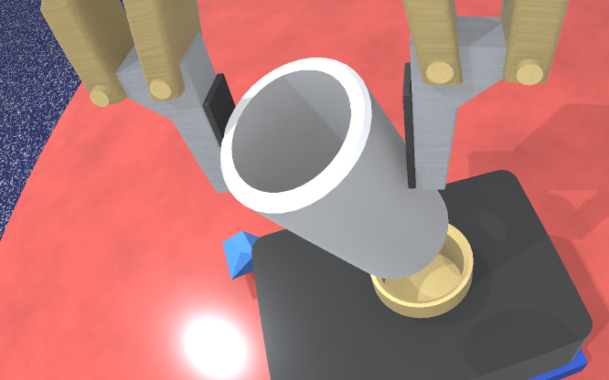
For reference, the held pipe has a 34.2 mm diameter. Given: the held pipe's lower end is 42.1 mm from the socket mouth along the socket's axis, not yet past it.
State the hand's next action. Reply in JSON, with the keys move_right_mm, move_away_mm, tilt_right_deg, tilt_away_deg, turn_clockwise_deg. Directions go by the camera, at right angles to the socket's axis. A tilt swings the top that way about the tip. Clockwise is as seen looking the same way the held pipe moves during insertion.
{"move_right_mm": 7.3, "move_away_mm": 11.4, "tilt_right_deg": 14, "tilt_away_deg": 16, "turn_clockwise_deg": 0}
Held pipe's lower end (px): (395, 225)
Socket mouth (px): (420, 260)
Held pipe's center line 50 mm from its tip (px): (325, 162)
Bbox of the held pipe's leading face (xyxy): [345, 174, 448, 279]
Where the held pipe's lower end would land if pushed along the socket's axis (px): (406, 287)
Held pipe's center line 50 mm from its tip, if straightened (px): (374, 103)
